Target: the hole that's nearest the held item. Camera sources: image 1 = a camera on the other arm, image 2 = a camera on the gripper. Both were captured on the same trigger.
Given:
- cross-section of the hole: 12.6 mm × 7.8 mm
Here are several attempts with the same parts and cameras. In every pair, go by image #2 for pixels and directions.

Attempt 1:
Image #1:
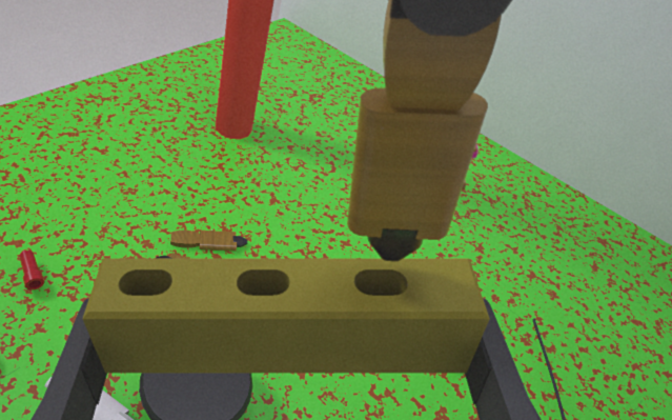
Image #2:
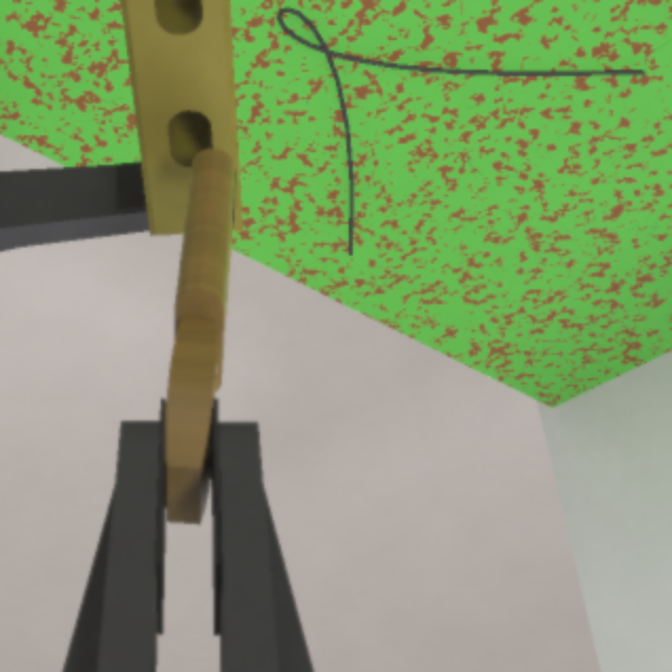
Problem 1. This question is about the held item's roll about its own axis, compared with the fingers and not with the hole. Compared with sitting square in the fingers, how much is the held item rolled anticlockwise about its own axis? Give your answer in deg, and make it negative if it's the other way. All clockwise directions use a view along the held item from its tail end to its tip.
0
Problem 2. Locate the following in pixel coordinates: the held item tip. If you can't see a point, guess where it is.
(216, 163)
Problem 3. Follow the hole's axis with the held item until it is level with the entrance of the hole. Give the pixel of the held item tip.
(216, 149)

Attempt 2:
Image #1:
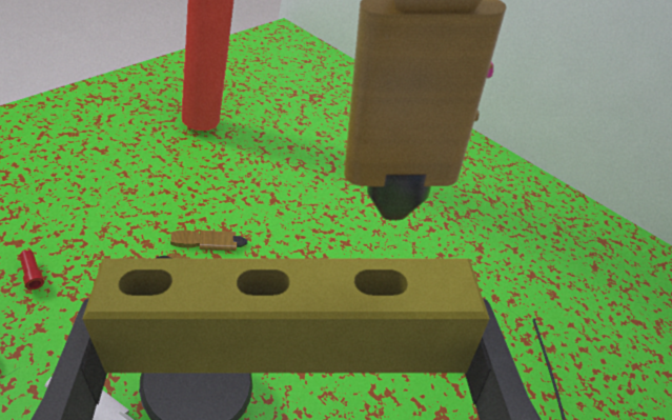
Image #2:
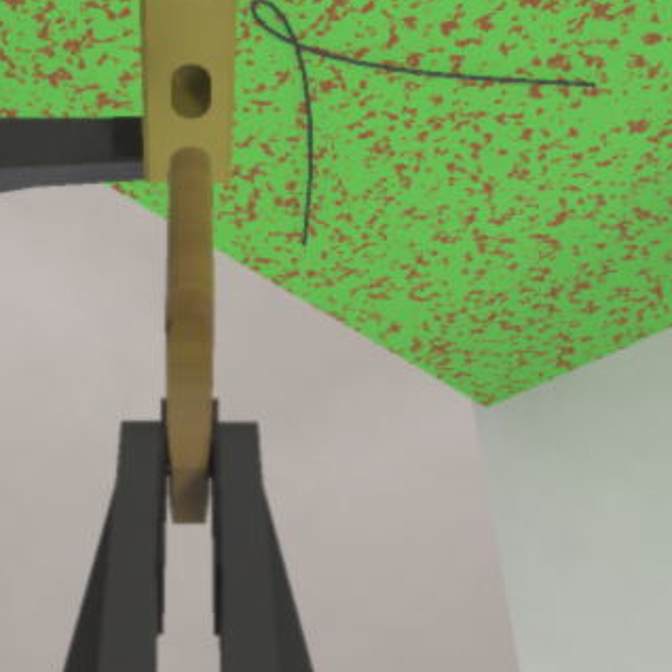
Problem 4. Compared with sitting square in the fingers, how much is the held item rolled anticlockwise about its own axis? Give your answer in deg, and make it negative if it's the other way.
0
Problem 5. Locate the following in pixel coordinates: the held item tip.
(190, 160)
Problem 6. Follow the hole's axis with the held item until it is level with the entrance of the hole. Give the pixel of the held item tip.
(190, 91)

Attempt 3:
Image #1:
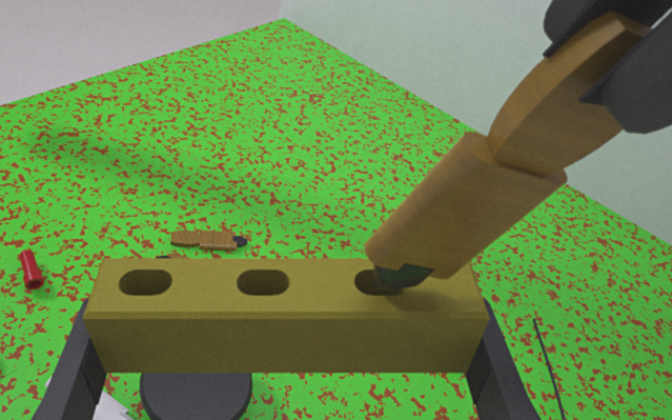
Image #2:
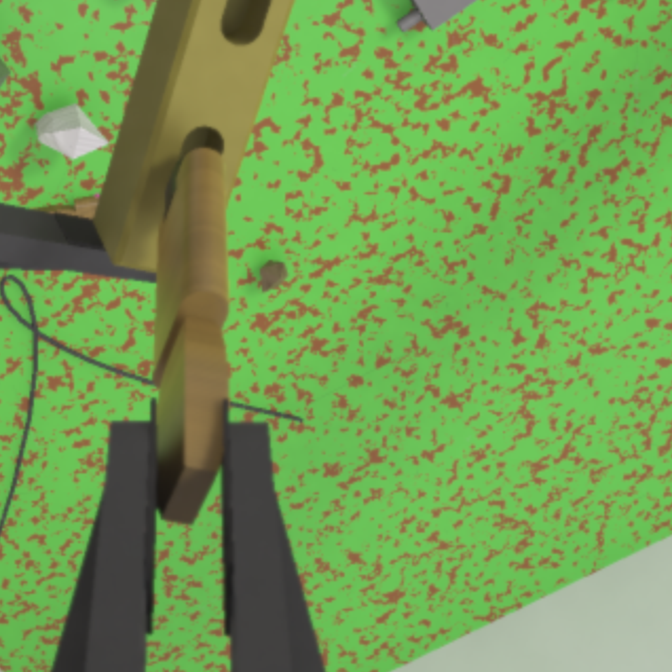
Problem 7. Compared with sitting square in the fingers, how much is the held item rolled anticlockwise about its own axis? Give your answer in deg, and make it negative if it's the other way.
-16
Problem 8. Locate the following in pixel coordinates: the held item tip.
(190, 160)
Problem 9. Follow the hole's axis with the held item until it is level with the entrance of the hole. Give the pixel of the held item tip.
(187, 157)
